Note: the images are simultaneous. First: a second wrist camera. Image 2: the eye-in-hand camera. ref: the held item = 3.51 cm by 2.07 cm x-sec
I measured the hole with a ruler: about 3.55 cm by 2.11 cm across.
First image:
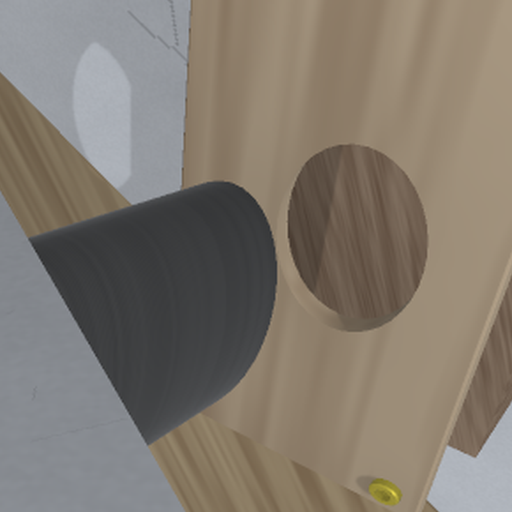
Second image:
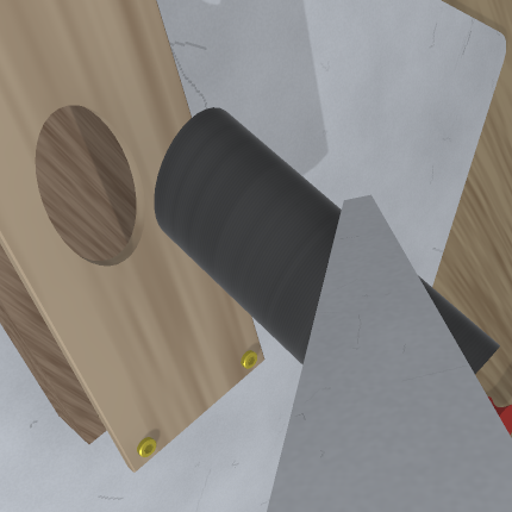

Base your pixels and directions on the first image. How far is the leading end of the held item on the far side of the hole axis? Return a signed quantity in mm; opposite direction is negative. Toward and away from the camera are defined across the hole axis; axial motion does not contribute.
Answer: 5.9

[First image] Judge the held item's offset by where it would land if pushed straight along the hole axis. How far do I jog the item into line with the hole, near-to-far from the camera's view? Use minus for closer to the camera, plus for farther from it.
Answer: -5.9 mm

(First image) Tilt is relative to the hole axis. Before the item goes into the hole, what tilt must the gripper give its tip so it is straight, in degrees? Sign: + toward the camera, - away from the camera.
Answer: +26°

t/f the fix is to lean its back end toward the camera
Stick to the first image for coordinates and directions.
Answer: false

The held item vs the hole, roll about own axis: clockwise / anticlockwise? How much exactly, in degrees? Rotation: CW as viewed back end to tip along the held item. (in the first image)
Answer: Anticlockwise, 4 degrees

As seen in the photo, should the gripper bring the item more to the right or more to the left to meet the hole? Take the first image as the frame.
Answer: It should bring it more to the right.

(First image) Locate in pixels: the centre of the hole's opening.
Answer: x=347, y=244

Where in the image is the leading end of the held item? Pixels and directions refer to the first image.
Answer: x=200, y=298

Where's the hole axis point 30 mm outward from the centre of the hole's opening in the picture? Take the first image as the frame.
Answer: x=238, y=377

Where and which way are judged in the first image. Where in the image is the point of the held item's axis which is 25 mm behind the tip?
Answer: x=110, y=342

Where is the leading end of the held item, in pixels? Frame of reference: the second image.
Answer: x=197, y=178

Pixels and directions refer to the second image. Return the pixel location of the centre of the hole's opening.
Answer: x=94, y=190

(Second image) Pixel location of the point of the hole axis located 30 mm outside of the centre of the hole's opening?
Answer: x=187, y=237

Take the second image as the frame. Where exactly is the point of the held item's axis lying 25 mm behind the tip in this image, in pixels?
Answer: x=293, y=265

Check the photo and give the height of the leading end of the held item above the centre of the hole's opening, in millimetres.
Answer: 18.9 mm

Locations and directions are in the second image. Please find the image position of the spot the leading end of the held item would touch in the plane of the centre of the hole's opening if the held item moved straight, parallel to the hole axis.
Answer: x=139, y=154

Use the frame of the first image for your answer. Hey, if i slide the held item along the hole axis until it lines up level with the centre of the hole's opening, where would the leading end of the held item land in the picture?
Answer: x=267, y=223

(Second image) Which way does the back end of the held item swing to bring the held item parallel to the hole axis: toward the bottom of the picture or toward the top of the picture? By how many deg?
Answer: Up, 17 degrees
